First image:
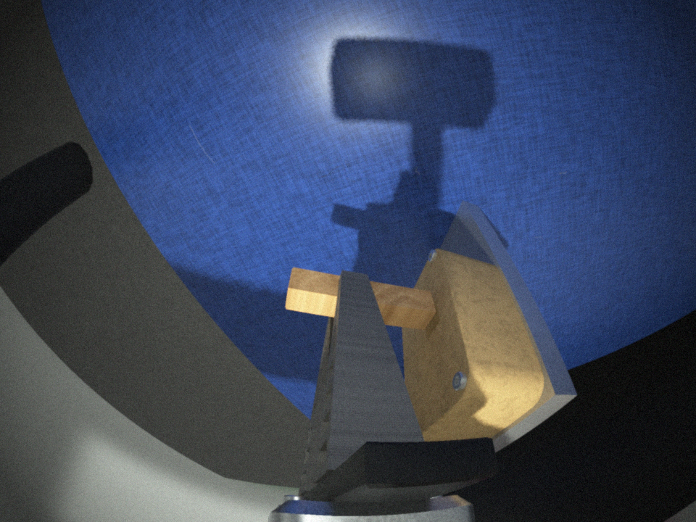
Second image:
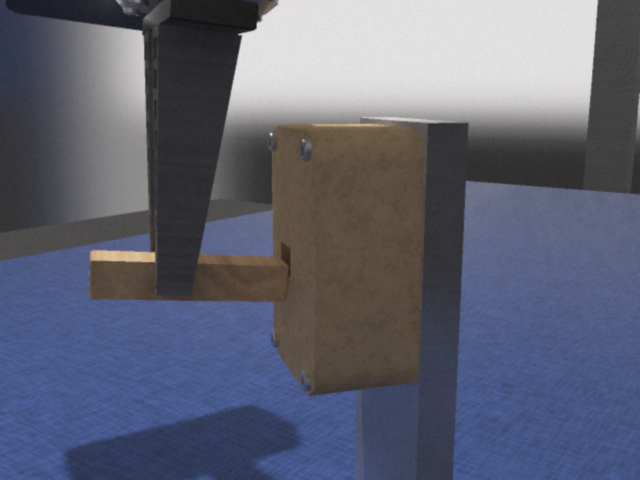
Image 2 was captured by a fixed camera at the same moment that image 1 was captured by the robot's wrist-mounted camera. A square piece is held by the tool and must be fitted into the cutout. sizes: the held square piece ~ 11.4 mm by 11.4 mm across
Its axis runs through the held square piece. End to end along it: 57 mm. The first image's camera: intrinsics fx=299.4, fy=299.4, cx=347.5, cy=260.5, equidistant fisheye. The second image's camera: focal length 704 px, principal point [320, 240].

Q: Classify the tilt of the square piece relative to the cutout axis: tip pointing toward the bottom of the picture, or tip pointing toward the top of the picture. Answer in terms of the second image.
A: down

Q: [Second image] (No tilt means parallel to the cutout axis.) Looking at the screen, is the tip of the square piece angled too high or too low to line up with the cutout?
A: Too low

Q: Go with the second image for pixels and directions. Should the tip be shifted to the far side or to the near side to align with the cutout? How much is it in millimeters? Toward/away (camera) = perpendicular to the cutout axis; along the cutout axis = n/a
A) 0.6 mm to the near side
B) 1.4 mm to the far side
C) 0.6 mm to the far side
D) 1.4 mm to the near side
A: D

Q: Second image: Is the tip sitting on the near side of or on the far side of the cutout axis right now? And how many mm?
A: 1.4 mm to the far side

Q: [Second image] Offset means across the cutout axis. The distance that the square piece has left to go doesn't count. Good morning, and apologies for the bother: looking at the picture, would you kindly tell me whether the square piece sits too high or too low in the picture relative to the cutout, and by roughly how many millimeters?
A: Too low, by 4.9 mm

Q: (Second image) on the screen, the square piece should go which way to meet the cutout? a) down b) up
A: b

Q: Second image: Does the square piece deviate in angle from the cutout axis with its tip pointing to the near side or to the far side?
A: far side

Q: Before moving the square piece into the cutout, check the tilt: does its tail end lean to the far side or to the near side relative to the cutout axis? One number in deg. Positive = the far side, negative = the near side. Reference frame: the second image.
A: -2
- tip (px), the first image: [428, 310]
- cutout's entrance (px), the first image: [431, 320]
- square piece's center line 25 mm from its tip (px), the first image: [371, 302]
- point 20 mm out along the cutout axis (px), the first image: [385, 309]
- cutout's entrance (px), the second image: [285, 263]
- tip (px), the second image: [283, 279]
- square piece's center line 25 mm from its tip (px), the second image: [203, 277]
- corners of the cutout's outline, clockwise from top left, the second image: [280, 241], [290, 248], [290, 286], [281, 277]
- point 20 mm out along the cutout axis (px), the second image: [221, 267]
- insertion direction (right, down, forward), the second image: [0.96, -0.06, 0.29]
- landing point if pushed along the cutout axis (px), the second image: [285, 279]
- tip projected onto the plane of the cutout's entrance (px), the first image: [430, 311]

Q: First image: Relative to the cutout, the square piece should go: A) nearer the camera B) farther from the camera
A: A

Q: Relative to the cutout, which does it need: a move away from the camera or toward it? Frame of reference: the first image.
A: toward
